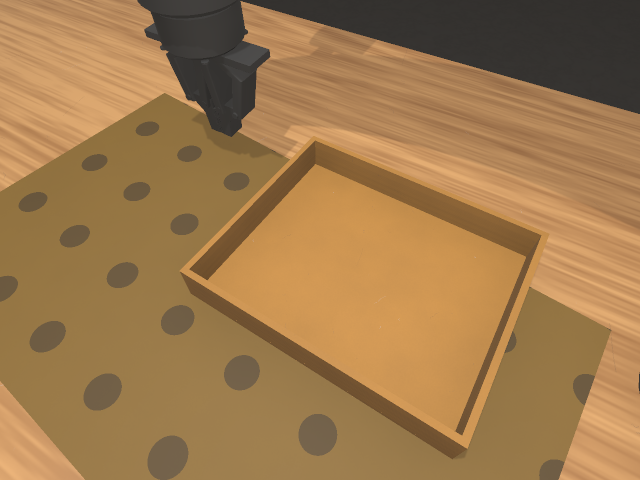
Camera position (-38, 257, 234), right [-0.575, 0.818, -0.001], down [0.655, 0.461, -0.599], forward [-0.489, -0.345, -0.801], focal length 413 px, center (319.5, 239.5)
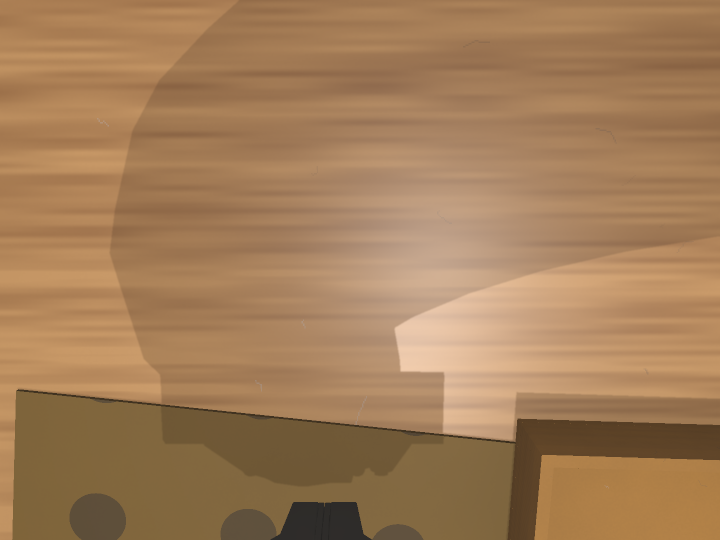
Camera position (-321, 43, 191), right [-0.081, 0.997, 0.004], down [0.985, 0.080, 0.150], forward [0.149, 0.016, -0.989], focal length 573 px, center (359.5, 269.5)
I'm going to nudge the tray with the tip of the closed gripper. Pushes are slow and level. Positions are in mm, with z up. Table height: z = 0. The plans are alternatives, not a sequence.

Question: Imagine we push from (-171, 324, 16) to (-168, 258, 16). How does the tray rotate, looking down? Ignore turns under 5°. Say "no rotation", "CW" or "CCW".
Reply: no rotation

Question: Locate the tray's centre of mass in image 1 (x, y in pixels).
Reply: (367, 269)

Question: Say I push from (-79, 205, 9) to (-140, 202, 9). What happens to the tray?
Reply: It slides along with almost no turn.

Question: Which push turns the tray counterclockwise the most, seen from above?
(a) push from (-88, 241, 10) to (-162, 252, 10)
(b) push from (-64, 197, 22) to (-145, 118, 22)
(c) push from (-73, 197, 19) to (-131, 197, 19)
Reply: (a)

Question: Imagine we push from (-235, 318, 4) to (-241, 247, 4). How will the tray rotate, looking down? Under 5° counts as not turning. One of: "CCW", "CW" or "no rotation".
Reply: CCW

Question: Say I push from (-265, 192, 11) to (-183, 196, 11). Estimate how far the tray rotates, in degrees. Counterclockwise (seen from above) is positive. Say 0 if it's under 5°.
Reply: 0

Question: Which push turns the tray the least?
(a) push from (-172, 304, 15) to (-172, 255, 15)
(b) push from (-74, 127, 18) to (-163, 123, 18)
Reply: (a)
